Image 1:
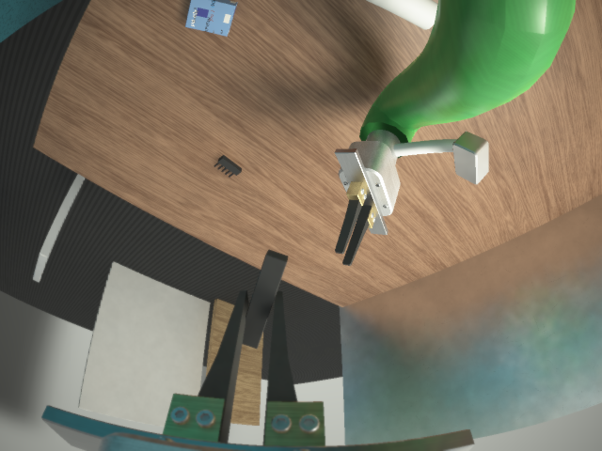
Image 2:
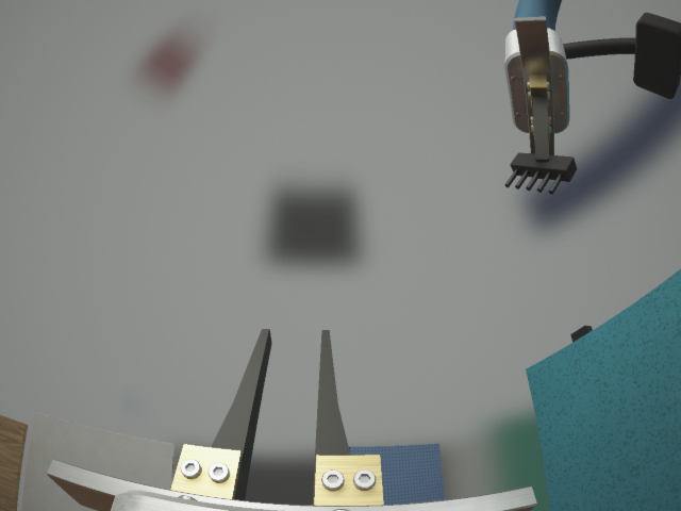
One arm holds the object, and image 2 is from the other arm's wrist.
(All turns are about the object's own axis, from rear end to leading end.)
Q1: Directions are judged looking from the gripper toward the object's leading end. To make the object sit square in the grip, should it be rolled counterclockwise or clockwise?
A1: Counterclockwise

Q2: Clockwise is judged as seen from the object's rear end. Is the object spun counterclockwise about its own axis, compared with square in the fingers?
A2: No

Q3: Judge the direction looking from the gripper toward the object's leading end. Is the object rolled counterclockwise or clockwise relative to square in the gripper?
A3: Clockwise

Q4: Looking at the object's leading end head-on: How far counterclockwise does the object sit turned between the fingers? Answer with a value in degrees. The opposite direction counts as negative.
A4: 19
